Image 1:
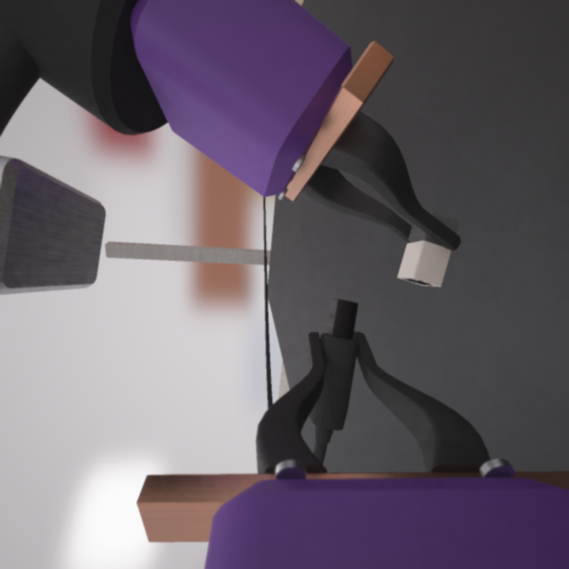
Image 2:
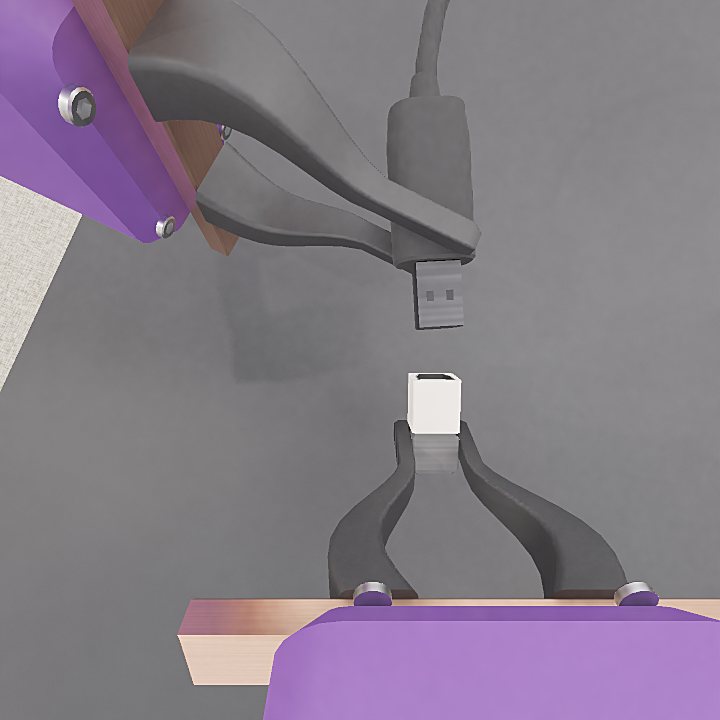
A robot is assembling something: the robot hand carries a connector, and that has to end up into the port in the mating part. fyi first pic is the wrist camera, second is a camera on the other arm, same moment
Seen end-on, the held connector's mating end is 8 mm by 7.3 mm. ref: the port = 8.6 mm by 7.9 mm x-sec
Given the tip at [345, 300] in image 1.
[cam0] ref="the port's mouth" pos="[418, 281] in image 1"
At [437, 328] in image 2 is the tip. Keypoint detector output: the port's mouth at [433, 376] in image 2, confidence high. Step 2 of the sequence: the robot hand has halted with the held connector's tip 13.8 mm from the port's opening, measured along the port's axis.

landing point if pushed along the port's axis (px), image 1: [357, 260]
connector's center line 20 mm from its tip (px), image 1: [335, 361]
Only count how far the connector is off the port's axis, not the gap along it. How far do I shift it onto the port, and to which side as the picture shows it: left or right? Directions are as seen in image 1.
21.3 mm to the right
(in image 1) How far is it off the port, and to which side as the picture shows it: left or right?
21.3 mm to the left
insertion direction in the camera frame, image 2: [0.00, 0.99, 0.14]
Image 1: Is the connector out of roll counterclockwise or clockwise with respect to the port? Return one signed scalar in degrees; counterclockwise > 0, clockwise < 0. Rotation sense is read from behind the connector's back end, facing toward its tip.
2
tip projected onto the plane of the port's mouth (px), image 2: [435, 400]
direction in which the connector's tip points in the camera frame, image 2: [0.06, 1.00, 0.04]
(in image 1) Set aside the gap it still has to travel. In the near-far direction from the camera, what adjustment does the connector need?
Move it farther from the camera.
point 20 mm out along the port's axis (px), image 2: [435, 296]
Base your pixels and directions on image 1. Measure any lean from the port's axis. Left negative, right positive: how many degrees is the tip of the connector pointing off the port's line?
-7°
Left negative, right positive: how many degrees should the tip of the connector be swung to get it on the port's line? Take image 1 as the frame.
7°
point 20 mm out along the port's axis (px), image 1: [402, 336]
